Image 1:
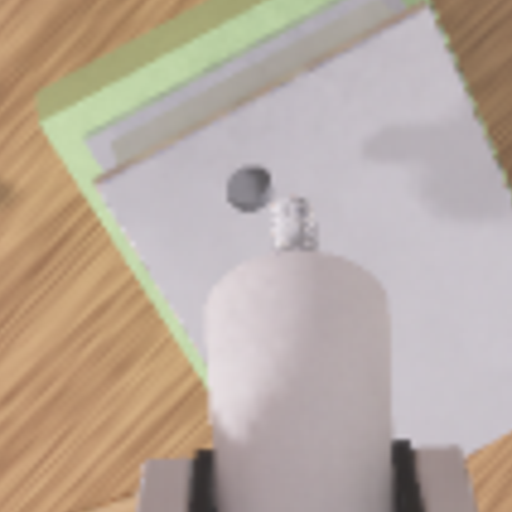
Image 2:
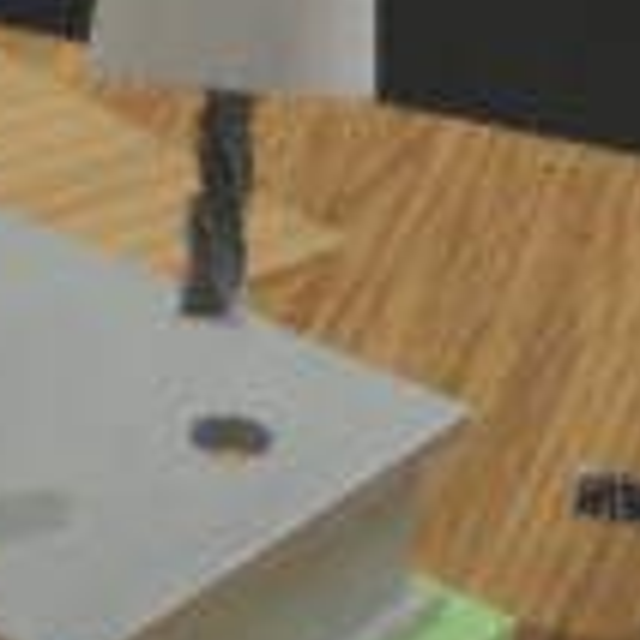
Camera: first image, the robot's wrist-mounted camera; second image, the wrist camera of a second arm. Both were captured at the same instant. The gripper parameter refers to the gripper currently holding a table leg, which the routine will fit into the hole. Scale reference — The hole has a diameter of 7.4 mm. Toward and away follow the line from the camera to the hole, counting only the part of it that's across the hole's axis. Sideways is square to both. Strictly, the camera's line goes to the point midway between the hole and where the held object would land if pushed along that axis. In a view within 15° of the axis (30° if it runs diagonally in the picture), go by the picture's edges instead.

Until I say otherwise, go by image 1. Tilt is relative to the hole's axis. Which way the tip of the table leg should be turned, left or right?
It should be turned to the left.
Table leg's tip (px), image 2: (211, 321)
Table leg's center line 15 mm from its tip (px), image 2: (225, 139)
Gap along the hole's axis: 12.5 mm
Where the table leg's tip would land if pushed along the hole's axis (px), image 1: (274, 177)
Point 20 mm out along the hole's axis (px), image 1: (279, 245)
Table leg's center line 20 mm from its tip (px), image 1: (297, 319)
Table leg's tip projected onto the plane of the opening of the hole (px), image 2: (199, 452)

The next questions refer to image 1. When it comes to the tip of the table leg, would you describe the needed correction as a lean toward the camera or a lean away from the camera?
Away

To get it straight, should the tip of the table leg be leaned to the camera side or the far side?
Lean it 14° to the far side.
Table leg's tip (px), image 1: (293, 210)
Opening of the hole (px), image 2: (229, 436)

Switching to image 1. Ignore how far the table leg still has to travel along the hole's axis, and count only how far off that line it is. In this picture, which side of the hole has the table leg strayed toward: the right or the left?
It has strayed toward the right.
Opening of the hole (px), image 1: (250, 189)
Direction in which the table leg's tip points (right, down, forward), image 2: [-0.08, 1.00, 0.01]
